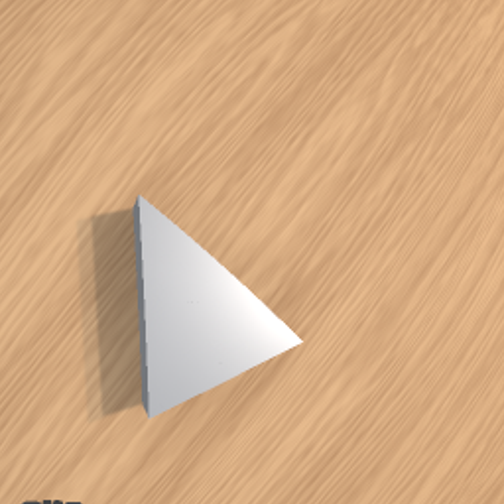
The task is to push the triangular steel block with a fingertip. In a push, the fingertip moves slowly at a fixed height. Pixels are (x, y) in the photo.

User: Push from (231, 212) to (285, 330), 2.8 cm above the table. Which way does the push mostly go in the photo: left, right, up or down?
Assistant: down

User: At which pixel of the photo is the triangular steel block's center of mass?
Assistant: (193, 317)

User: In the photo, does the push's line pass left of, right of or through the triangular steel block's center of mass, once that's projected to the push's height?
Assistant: Right of it

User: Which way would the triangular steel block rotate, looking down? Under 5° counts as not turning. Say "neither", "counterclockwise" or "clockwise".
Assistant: clockwise
